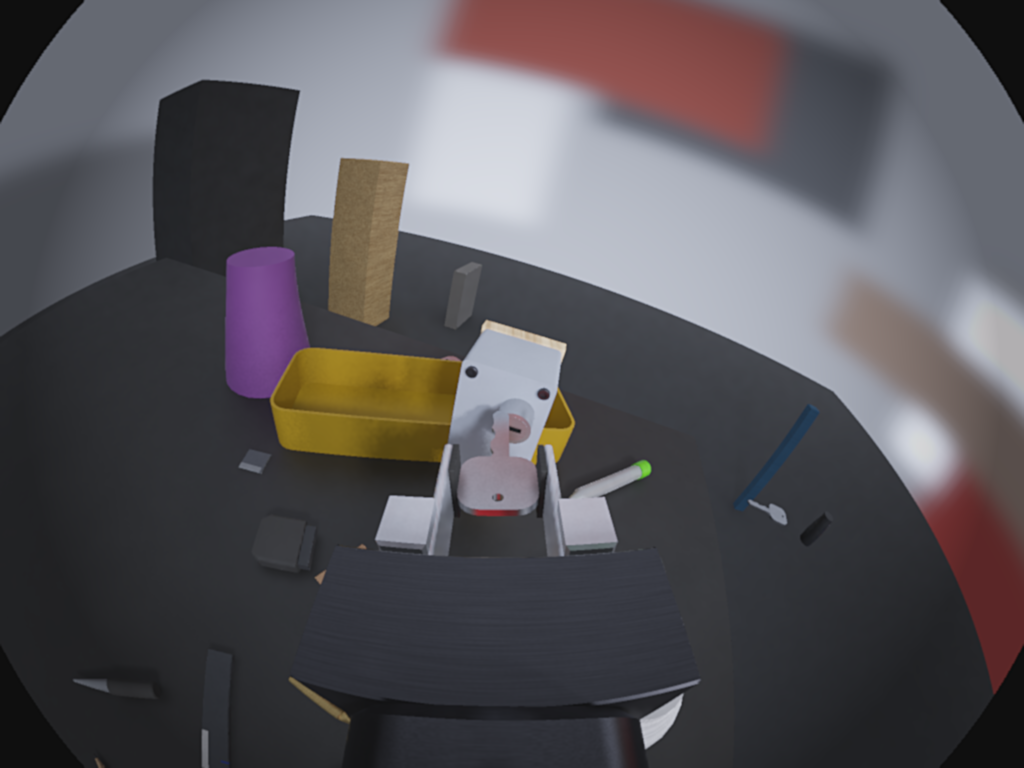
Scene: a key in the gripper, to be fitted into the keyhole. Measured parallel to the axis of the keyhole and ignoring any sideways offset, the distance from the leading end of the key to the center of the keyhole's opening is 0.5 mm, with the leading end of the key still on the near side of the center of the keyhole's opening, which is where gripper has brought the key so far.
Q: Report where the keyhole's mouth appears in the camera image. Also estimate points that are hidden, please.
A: [512, 429]
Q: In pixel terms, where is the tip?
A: [499, 413]
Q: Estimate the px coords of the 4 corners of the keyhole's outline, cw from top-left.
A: [504, 424], [521, 429], [520, 433], [502, 428]
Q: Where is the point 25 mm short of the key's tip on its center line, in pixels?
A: [499, 445]
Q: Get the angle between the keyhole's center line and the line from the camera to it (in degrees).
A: 39
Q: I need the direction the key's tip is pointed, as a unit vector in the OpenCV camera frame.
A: [-0.02, -0.46, 0.89]
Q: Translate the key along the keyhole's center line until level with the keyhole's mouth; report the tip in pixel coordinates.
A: [499, 412]
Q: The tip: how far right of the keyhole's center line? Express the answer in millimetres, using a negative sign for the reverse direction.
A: -7.9
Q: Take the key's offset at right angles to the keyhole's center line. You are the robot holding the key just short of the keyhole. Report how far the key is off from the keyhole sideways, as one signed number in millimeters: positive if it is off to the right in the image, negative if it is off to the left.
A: -7.9 mm
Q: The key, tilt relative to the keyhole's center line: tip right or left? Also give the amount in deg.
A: 10 degrees left
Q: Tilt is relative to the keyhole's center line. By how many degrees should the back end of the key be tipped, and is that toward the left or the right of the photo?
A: 10°, toward the left.
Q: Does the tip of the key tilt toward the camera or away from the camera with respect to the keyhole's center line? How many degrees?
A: 6 degrees away
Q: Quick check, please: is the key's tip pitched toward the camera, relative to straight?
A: No
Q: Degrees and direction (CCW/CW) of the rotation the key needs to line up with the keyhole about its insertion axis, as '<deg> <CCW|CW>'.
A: 13 CW
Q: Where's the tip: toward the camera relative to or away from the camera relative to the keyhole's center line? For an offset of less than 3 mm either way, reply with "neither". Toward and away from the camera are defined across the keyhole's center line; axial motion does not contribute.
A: Toward
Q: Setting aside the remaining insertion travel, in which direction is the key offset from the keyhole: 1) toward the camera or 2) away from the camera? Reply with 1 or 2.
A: 1
